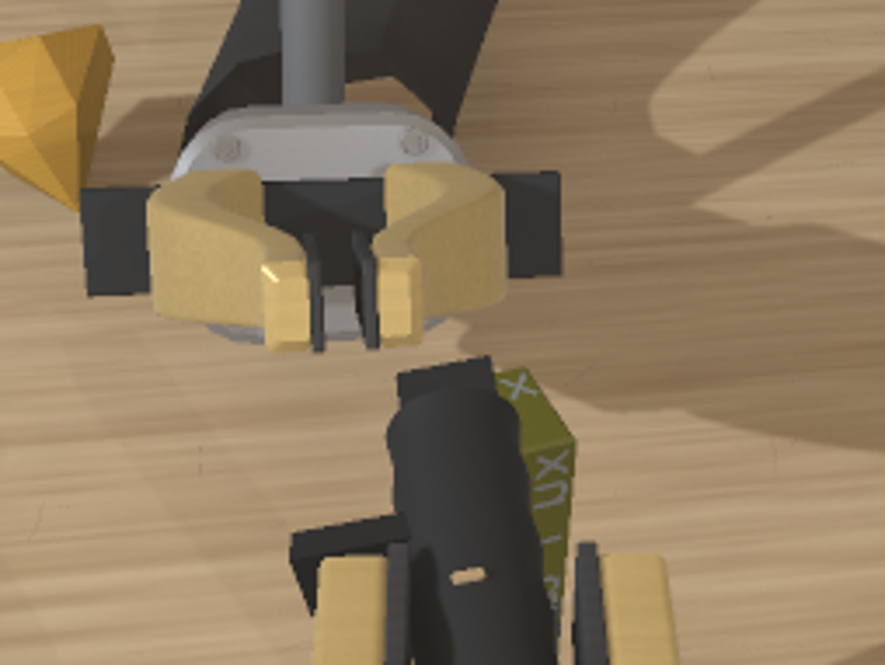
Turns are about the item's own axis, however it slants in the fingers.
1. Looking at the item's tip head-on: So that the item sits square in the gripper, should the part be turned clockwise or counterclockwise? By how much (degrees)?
Counterclockwise, 9°
